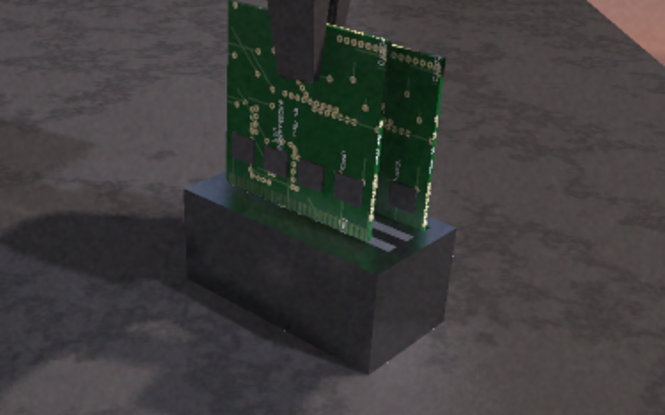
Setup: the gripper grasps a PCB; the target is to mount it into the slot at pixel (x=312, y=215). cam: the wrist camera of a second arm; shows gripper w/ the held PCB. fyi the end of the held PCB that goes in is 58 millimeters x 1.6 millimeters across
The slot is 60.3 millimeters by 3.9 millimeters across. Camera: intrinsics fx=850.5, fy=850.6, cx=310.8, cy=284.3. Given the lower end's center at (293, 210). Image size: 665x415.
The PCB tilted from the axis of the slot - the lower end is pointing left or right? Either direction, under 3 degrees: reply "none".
none

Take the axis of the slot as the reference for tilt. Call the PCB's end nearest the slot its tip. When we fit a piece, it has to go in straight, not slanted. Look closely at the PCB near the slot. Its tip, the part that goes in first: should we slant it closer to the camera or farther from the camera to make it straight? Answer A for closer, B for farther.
B

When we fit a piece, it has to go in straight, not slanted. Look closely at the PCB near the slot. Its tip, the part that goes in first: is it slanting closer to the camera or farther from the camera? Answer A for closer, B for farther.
A

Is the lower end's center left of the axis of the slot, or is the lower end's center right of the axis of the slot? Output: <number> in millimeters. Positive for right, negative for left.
-6

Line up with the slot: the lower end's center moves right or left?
Right

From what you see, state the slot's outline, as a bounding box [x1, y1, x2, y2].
[237, 184, 396, 251]

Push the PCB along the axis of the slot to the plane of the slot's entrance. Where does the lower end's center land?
(293, 212)

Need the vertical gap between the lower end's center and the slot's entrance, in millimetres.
1 mm

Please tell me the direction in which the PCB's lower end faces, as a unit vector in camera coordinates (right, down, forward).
[-0.06, 0.87, 0.49]

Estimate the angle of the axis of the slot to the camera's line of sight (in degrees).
64 degrees

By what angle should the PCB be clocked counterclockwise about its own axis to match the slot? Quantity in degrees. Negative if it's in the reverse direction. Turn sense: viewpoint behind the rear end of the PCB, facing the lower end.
0

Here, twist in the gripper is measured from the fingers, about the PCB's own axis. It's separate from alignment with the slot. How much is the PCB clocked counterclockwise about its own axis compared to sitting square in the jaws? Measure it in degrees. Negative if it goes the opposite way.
-16

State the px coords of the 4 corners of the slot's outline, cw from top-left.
(237, 187), (246, 184), (396, 247), (388, 251)
